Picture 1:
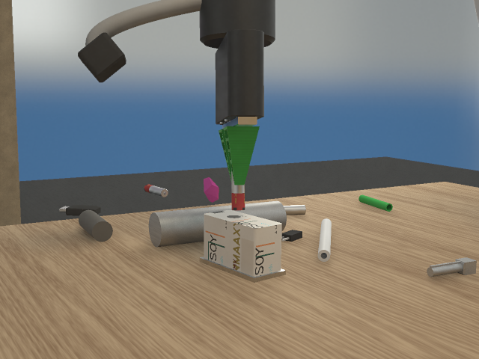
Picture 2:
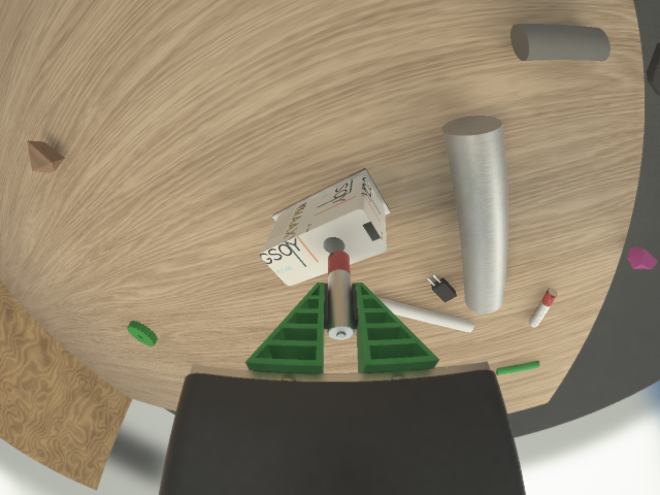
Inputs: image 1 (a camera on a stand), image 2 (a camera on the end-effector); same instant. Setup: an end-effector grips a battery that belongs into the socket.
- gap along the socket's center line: 4.6 mm
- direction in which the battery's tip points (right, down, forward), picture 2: [0.00, -0.64, 0.77]
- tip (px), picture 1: (238, 210)
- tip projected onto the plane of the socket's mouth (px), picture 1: (238, 215)
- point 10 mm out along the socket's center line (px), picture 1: (234, 204)
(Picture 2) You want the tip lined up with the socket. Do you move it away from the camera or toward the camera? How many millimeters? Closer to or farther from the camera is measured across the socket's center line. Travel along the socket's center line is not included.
3.4 mm toward
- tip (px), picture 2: (338, 258)
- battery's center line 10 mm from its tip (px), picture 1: (238, 197)
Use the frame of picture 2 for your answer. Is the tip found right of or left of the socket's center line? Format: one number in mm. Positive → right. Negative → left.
3.4
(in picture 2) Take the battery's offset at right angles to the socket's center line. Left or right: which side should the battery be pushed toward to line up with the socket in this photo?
left
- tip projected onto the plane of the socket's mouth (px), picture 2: (339, 252)
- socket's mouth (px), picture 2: (333, 245)
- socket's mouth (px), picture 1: (233, 216)
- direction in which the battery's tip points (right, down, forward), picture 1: [0.00, 1.00, 0.03]
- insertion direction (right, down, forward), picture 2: [0.13, -0.63, 0.76]
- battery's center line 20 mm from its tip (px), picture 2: (339, 288)
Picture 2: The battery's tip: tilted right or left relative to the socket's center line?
left
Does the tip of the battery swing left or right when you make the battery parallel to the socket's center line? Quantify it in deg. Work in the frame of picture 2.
7° right
